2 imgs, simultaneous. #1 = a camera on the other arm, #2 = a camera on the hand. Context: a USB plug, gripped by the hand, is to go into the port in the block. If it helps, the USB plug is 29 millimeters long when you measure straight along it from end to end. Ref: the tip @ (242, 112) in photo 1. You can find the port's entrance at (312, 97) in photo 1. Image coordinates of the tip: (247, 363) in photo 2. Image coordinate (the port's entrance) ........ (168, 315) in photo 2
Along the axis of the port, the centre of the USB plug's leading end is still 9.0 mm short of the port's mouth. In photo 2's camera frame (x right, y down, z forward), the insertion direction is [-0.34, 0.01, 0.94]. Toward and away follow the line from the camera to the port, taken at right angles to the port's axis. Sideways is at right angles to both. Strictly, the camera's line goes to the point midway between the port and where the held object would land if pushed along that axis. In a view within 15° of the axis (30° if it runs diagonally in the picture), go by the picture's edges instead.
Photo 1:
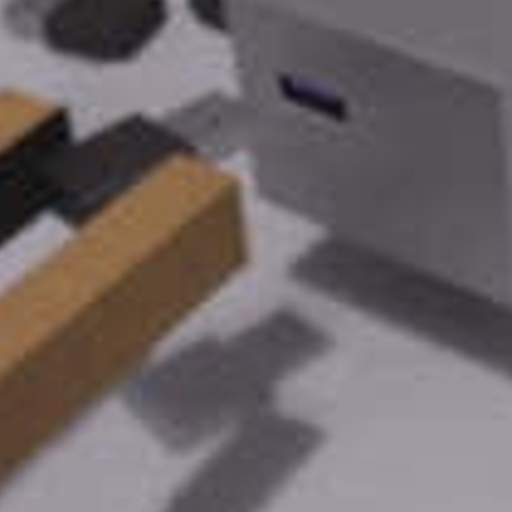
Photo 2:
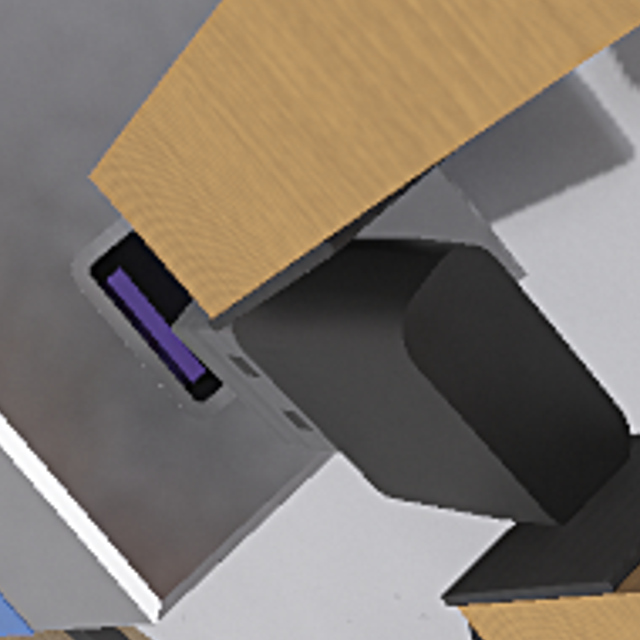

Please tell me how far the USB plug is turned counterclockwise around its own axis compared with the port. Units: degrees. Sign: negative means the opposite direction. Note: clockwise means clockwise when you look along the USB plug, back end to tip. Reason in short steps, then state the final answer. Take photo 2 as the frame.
Across its tip, its midline runs from (227, 388) to (267, 338)
Matched to the port, that would run from (223, 384) to (270, 342)
So it's rolled about 10° counterclockwise
So: 10

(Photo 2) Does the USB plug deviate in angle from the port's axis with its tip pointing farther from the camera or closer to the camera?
closer

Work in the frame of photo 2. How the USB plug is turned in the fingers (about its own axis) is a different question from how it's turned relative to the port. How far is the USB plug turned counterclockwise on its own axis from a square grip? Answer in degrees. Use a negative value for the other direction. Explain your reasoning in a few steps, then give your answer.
Across its tip, its midline runs from (227, 388) to (267, 338)
Square in the fingers, that would run from (223, 384) to (270, 342)
So it's rolled about 10° counterclockwise
So: 10

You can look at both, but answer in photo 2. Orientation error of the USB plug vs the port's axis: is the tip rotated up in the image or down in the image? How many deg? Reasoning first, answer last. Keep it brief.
Tip at (247, 363)
20 mm back along its center line: (420, 378)
If it were straight, that would be at (370, 309)
The difference has a component of 84.8 px down in the image
At about 17.53 px/mm, that's 84.8 / 17.53 = 4.8 mm
Its back end leans asin(4.8 / 20) = 14° that way, so its tip points up in the image
So: 14° up

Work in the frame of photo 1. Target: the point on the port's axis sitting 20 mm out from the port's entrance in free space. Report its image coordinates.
(220, 173)

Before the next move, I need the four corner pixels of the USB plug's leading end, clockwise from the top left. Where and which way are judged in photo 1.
(216, 87), (261, 110), (268, 138), (223, 114)

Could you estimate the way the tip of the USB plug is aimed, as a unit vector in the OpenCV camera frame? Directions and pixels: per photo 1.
[0.75, -0.38, 0.55]

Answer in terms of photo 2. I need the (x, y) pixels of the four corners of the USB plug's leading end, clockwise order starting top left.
(209, 278), (322, 396), (284, 446), (168, 328)

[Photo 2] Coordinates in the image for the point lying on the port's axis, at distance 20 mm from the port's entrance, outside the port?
(269, 257)

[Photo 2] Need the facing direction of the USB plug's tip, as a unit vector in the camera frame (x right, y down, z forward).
[-0.49, -0.17, 0.85]

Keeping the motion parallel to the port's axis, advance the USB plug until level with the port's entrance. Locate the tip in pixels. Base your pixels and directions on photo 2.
(203, 382)

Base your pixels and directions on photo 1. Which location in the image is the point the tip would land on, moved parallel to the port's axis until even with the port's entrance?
(283, 79)
